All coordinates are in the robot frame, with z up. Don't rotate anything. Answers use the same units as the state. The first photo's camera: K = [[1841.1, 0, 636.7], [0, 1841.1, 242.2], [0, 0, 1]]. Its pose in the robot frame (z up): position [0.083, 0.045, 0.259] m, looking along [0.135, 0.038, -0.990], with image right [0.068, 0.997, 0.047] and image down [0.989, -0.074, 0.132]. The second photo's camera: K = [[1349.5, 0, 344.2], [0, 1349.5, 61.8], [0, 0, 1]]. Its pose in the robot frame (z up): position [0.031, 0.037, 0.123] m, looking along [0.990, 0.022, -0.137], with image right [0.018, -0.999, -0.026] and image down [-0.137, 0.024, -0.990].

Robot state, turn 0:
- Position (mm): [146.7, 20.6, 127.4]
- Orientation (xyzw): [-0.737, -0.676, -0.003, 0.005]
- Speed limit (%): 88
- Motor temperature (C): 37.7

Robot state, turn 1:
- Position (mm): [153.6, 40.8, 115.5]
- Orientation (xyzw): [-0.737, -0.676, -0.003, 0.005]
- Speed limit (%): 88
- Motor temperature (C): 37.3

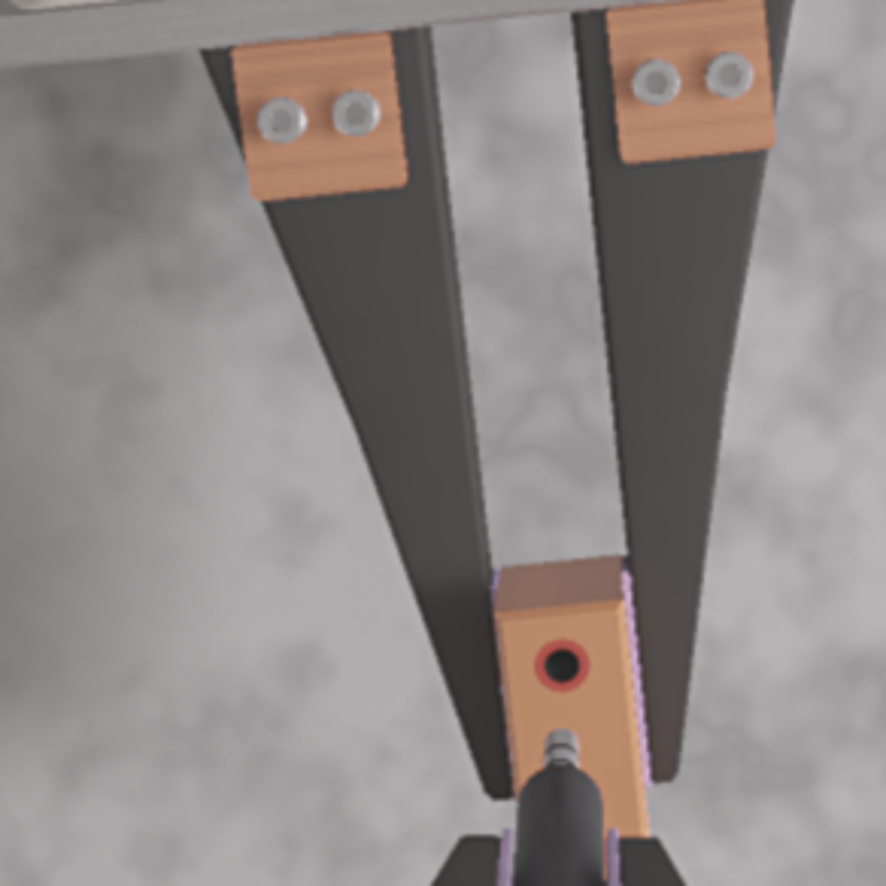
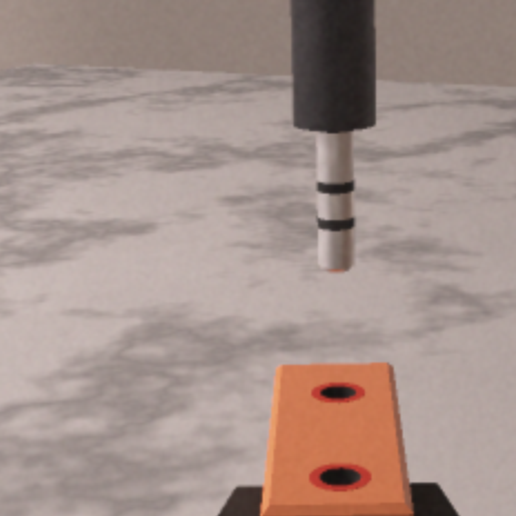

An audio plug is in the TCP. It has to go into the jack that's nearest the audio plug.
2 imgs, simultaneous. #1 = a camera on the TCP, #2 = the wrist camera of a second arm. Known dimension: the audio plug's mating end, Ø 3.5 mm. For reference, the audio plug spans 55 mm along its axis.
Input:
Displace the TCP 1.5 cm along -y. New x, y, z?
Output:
[153.6, 25.8, 115.5]
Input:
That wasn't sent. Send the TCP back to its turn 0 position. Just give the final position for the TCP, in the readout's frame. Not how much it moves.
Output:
[146.7, 20.6, 127.4]
